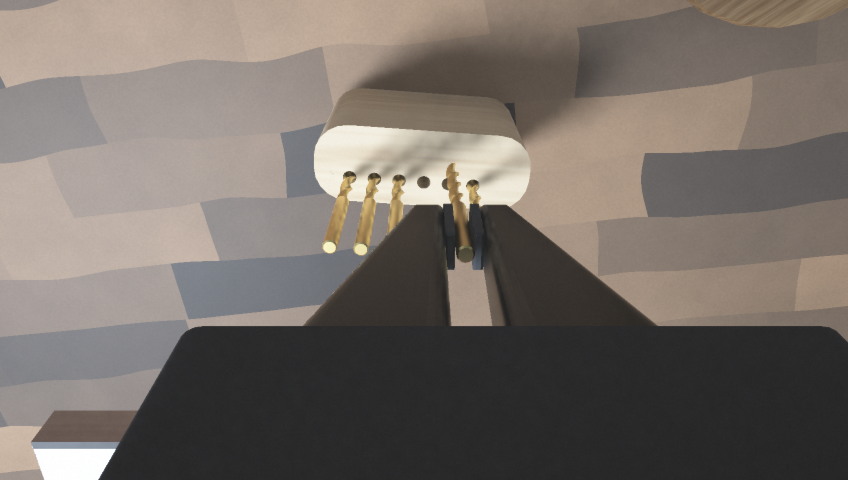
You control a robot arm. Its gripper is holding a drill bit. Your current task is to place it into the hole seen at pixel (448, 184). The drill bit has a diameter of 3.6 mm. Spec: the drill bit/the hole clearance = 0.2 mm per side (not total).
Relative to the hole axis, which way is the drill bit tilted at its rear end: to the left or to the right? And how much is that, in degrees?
1 deg right
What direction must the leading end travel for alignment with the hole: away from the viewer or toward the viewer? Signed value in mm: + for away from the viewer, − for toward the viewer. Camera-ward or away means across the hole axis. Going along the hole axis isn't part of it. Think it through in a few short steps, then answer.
Leading end at (451, 168), hole at (448, 184)
Gap along the axis ≈ 9.8 mm
Pushed straight in, it lands at (450, 156)
Its miss has a component of 27.3 px toward the viewer
Scale that way ≈ 3.22 px/mm
Offset = 27.3 / 3.22 = 8.5 mm
Answer: 8.5
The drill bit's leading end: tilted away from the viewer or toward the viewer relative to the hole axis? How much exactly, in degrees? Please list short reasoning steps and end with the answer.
If it were straight, the drill bit would be seen about 21° from end-on
It's seen about 16° from end-on
Its rear end leans 21 - 16 = 5° toward the viewer, so its leading end points away from the viewer
Answer: 5 deg away
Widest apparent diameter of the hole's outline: 14 px
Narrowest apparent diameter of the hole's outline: 13 px
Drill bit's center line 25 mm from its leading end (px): (456, 197)
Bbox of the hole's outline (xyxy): [441, 177, 455, 190]
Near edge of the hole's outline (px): (447, 177)
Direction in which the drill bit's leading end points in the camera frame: [-0.01, -0.37, 0.93]
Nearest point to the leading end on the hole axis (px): (449, 197)
